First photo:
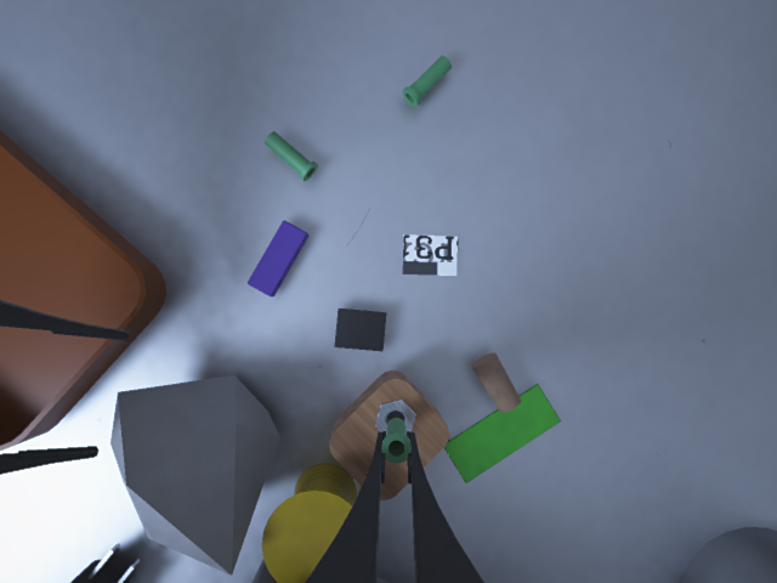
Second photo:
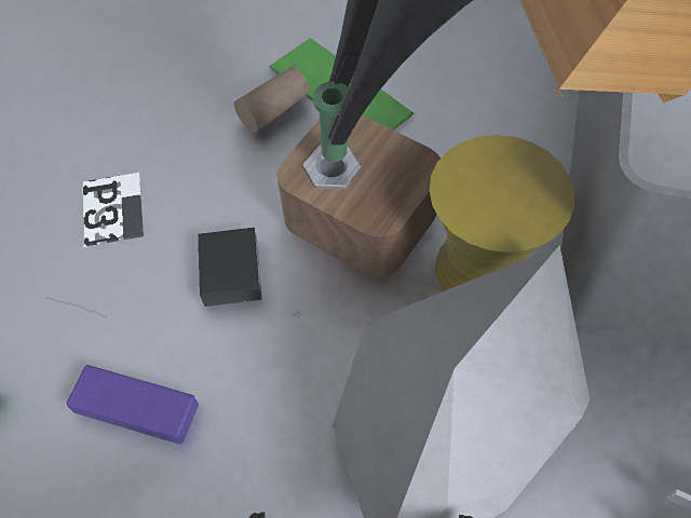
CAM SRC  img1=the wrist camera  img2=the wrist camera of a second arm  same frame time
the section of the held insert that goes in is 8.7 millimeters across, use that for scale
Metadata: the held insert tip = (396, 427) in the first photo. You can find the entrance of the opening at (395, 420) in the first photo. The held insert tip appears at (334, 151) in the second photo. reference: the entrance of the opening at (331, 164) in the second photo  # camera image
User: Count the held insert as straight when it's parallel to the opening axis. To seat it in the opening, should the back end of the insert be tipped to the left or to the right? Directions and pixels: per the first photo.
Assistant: right
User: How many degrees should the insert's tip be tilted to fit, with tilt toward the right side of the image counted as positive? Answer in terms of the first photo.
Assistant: -4°
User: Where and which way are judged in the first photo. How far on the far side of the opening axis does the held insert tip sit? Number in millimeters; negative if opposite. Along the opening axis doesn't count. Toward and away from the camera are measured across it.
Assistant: 1
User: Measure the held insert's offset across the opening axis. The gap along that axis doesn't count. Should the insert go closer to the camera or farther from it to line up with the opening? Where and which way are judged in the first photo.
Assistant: Closer
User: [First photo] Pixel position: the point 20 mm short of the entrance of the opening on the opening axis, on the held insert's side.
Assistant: (398, 433)
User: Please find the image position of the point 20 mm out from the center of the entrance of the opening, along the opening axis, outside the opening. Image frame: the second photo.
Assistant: (329, 126)
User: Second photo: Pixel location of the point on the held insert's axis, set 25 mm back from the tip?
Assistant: (332, 103)
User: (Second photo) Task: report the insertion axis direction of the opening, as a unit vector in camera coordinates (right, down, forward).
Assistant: [0.02, 0.51, 0.86]
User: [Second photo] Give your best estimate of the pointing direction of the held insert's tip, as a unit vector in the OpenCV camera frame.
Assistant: [0.01, 0.46, 0.89]
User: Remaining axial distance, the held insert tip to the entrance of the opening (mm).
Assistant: 7 mm
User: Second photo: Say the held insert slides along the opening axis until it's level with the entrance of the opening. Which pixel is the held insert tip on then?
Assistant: (334, 164)
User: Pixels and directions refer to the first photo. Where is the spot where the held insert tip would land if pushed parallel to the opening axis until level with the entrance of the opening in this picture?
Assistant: (395, 423)
